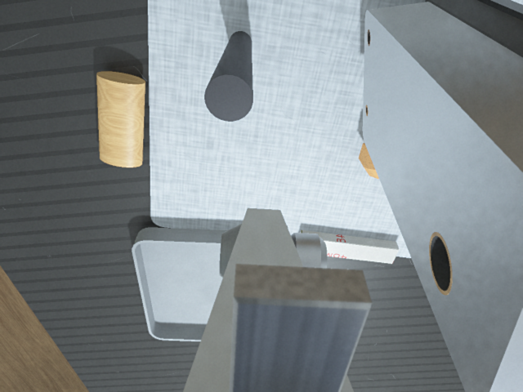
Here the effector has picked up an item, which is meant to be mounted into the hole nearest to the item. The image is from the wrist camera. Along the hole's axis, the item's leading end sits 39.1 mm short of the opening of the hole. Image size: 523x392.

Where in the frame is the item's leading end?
(323, 259)
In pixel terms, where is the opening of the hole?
(439, 263)
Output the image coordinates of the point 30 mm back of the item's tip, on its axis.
(240, 255)
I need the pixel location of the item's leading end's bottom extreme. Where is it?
(323, 277)
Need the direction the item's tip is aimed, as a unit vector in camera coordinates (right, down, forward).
[1.00, 0.06, 0.04]
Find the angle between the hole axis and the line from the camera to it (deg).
72°
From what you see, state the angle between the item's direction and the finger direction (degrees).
90°
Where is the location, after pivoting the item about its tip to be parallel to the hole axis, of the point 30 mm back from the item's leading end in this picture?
(241, 265)
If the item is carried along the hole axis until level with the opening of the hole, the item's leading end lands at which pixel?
(434, 250)
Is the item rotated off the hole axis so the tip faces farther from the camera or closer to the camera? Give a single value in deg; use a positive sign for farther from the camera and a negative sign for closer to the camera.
9
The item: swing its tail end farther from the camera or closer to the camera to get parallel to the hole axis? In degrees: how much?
farther, 9°
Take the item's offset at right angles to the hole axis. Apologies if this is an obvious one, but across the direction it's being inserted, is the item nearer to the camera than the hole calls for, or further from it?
further
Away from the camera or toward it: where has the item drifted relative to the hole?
Away from it
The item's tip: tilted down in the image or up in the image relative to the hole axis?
down
